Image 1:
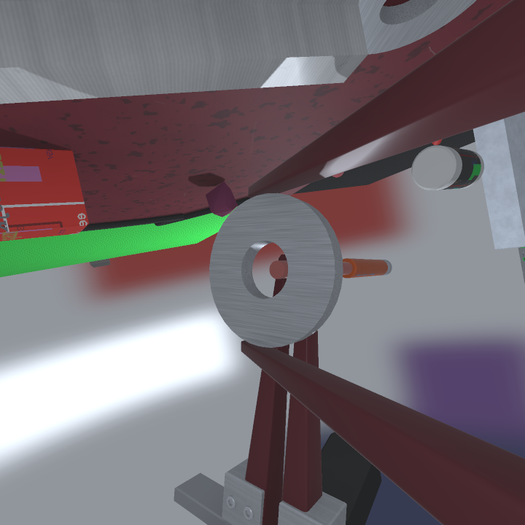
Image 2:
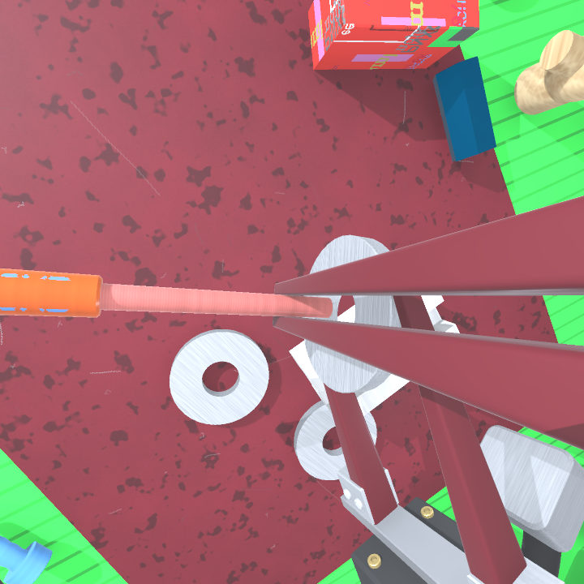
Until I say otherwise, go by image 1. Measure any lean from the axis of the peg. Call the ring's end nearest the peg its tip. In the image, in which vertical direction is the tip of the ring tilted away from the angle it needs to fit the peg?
Down
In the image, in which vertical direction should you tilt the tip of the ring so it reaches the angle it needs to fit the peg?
Up
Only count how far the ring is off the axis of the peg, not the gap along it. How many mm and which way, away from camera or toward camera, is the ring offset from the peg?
1.4 mm toward the camera.
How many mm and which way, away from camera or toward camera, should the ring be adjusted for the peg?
1.4 mm away from the camera.
